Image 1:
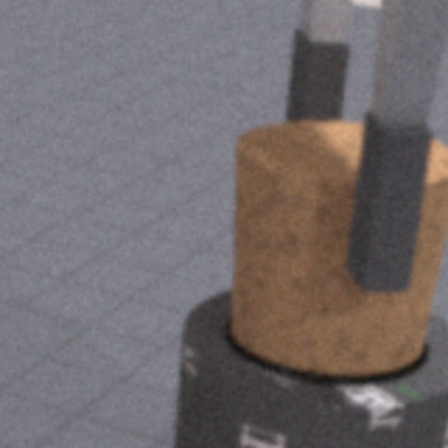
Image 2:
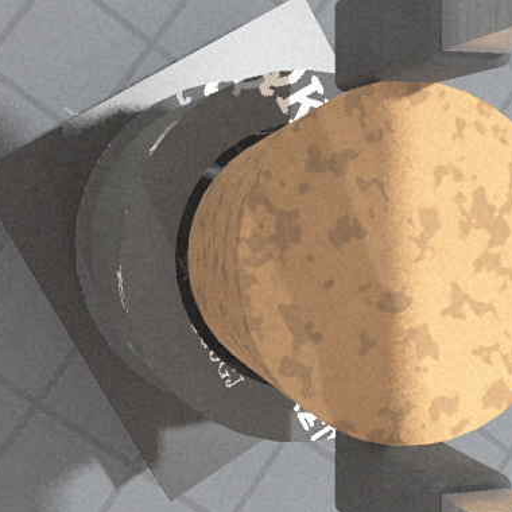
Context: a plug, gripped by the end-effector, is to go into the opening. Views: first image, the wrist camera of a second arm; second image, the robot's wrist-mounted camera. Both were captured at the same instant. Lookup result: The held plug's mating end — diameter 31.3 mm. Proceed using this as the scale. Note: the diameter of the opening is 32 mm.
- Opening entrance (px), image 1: (326, 339)
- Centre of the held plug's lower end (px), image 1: (326, 334)
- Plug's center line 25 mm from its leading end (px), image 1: (345, 179)
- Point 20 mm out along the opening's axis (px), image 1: (341, 218)
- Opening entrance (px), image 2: (306, 255)
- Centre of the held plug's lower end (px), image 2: (308, 255)
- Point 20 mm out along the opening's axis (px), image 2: (370, 267)
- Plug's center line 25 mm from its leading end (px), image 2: (394, 260)
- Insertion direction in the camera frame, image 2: [-0.29, 0.00, 0.96]
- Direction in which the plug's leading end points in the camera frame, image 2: [-0.29, 0.04, 0.96]
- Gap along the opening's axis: 0.8 mm
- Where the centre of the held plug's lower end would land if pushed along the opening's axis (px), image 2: (306, 255)
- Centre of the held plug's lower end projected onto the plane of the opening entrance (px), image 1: (326, 338)

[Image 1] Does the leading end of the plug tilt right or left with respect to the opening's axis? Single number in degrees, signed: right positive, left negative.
0

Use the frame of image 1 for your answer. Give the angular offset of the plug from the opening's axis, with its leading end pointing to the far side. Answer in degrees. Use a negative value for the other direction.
-2

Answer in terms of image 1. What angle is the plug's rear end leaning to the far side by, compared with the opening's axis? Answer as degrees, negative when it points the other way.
2
